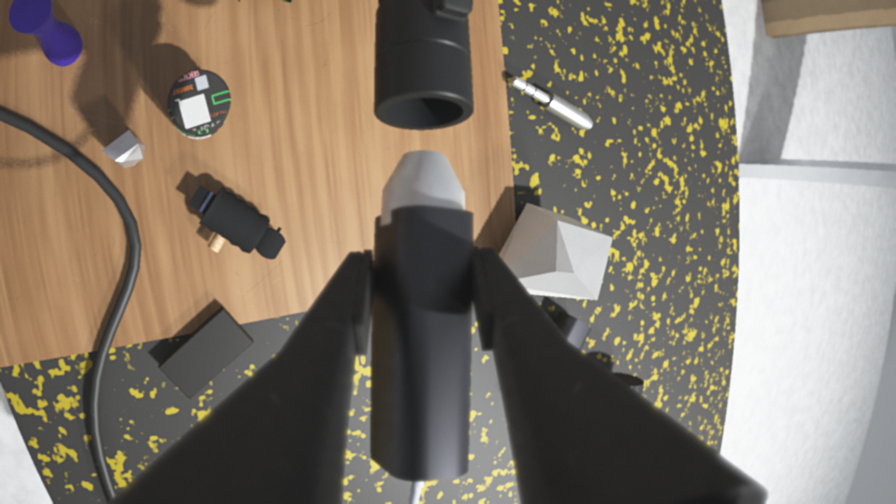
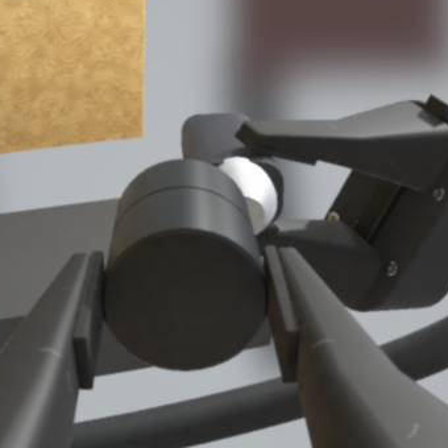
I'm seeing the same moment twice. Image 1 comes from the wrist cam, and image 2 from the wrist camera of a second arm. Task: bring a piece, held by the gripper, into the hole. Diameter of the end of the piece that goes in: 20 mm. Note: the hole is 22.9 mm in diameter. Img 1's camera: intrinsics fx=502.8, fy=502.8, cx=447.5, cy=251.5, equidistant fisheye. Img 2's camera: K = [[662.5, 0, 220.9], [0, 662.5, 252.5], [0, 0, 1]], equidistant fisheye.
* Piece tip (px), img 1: [424, 156]
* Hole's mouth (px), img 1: [424, 113]
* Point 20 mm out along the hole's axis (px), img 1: [425, 179]
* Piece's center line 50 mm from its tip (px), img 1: [419, 362]
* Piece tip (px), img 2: [243, 216]
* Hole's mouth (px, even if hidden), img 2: [182, 221]
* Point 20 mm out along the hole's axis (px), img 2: [181, 187]
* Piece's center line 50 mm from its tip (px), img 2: [224, 159]
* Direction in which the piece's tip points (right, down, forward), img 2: [0.09, 0.42, -0.90]
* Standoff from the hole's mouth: 18.7 mm
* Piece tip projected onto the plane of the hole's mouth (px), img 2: [251, 250]
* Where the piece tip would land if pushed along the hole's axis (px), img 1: [422, 88]
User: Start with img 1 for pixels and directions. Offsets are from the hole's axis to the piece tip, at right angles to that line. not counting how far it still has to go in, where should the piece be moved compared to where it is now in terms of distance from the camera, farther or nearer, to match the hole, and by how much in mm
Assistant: farther, 17.1 mm
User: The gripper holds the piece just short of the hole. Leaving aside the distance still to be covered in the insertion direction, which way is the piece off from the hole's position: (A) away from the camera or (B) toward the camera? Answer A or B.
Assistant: B
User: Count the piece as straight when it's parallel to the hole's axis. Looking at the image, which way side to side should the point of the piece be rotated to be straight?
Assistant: Left
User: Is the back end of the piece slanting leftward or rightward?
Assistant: It slants leftward.
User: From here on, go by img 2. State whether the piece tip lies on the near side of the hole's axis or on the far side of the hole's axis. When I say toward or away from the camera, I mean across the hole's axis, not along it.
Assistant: Far side
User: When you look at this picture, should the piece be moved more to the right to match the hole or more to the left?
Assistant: left
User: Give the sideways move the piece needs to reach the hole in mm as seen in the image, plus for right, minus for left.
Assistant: -14.2 mm
